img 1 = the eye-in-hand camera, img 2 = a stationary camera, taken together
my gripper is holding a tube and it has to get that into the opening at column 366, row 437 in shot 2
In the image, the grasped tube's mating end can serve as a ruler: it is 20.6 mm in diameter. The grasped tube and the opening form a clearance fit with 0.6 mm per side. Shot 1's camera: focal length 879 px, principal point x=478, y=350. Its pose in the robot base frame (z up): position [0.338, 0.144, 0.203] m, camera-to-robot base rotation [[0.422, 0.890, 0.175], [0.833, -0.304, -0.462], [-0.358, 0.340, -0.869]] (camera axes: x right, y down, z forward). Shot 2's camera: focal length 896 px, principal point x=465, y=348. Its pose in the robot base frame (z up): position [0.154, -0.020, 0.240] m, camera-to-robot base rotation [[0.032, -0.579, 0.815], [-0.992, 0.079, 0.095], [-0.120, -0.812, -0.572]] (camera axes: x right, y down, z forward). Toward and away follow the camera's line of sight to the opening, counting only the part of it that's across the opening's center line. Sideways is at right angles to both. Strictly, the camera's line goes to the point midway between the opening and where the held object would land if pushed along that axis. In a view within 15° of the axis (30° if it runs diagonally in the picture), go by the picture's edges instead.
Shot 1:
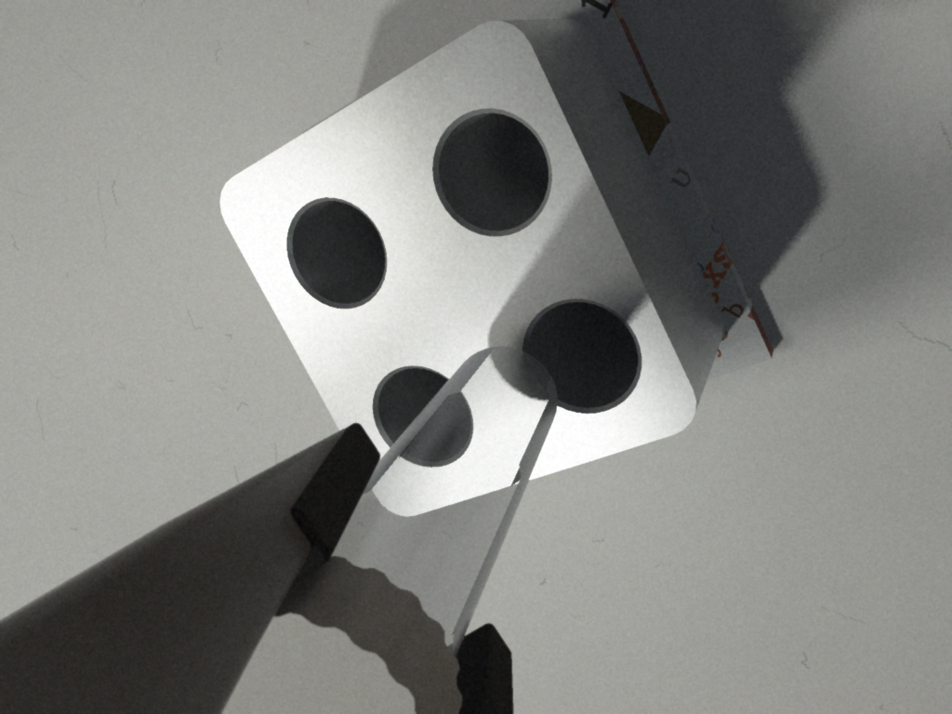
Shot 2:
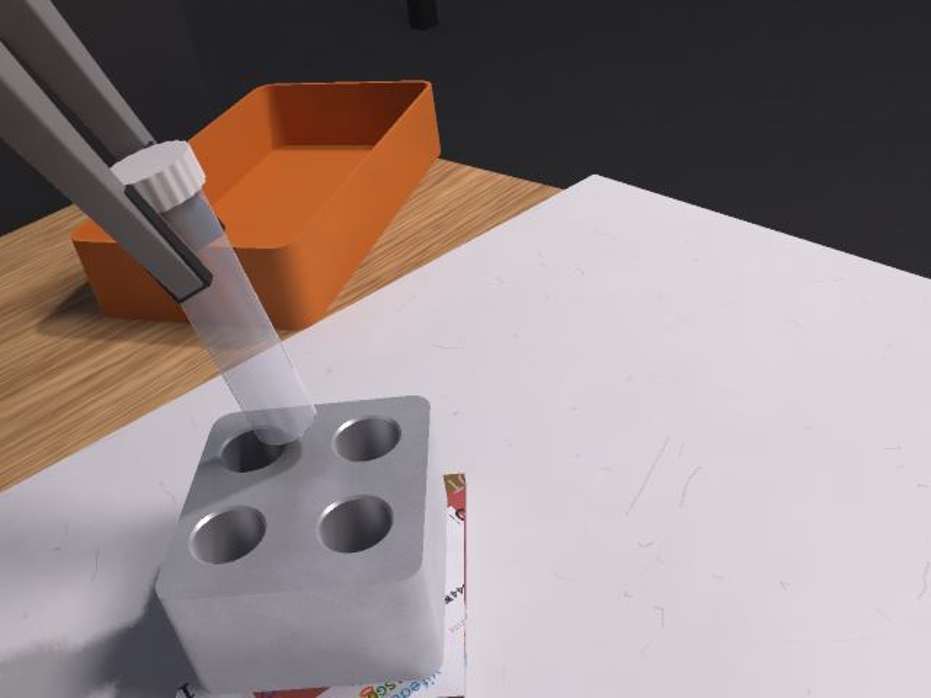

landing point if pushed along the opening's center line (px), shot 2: x=293, y=444
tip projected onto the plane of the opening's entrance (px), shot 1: x=518, y=380

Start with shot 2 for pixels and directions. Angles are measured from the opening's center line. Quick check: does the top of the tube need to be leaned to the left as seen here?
No.

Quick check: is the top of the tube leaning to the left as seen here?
Yes.
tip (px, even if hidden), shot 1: x=504, y=397
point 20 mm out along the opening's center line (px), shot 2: x=354, y=390
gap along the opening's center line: 8.5 mm
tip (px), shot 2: x=287, y=424
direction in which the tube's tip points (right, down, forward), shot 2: [0.29, 0.77, 0.57]
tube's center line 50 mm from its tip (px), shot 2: x=220, y=302
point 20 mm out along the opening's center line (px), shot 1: x=378, y=459
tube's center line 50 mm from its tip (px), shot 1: x=434, y=511
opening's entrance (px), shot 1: x=422, y=417

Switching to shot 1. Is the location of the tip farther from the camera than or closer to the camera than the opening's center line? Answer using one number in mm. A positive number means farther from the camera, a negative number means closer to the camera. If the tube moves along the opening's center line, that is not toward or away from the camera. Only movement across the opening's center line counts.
-22.7

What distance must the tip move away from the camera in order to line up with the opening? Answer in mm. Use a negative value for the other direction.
22.7

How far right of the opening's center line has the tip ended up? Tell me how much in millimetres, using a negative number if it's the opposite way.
9.3

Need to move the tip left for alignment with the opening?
yes
